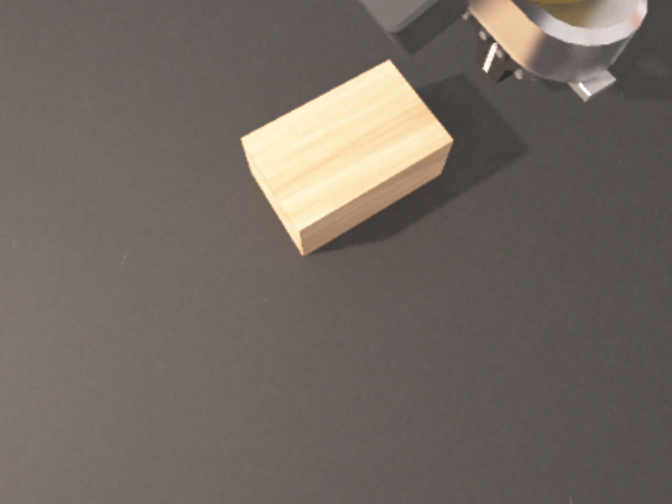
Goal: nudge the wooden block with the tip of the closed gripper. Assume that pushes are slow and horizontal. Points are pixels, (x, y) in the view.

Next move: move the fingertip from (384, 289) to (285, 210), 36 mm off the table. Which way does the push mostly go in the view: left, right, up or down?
left

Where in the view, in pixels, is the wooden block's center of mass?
(346, 157)

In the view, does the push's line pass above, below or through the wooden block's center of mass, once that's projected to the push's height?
Below it

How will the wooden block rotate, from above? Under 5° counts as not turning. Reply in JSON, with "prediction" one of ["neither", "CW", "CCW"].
{"prediction": "CW"}
